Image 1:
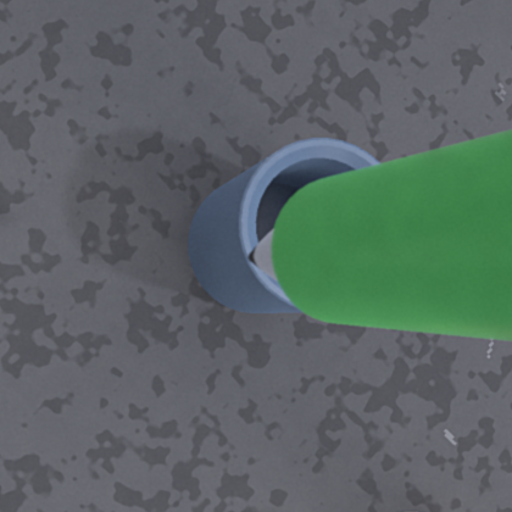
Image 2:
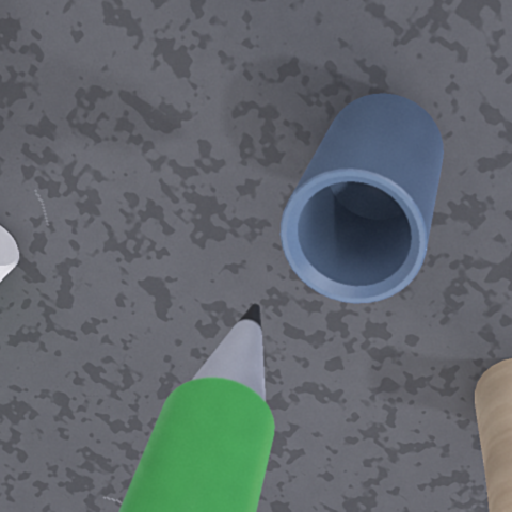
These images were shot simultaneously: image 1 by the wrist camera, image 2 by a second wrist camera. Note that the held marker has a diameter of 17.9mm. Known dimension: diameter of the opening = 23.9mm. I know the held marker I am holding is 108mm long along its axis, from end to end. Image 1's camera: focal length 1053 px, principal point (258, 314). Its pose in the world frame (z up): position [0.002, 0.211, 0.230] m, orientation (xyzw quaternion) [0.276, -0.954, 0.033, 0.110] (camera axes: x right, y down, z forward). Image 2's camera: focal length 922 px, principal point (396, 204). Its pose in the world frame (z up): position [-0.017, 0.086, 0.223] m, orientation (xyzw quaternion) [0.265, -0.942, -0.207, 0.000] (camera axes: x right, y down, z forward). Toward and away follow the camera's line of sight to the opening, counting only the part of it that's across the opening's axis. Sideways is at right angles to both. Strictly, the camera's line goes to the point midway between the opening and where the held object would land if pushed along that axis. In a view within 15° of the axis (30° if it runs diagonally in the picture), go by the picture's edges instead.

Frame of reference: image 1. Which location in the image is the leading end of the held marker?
(253, 256)
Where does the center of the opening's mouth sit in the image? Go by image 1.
(324, 224)
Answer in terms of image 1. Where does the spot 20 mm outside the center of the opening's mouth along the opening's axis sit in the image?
(361, 213)
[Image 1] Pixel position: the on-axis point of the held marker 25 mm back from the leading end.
(310, 252)
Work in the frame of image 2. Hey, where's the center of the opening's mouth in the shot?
(352, 238)
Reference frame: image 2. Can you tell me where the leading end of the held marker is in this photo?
(255, 307)
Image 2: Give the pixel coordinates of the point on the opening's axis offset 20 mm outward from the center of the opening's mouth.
(336, 284)
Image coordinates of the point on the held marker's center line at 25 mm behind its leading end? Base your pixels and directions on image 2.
(230, 384)
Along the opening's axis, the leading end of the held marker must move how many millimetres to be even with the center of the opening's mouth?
17 mm
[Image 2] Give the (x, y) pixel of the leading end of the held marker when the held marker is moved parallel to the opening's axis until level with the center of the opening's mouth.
(276, 267)
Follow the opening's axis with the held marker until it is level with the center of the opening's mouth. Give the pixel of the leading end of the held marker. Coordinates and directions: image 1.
(231, 262)
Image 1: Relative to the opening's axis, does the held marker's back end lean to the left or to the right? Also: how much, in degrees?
5° right
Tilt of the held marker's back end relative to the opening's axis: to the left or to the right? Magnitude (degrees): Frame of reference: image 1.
5° right
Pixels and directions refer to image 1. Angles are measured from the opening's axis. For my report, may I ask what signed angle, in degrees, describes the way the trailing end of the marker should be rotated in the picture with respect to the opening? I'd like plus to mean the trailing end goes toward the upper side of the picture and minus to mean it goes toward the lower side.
+2°
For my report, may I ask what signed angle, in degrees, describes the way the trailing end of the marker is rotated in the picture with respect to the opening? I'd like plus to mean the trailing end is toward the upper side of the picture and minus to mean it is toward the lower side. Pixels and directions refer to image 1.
-2°
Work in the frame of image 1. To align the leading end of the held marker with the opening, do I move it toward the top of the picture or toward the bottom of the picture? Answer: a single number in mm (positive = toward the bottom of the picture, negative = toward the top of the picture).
-7
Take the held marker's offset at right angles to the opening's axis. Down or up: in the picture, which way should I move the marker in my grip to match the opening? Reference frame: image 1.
up
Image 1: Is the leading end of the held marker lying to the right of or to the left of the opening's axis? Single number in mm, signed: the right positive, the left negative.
-17
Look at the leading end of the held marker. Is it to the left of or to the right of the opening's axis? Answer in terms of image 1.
Left
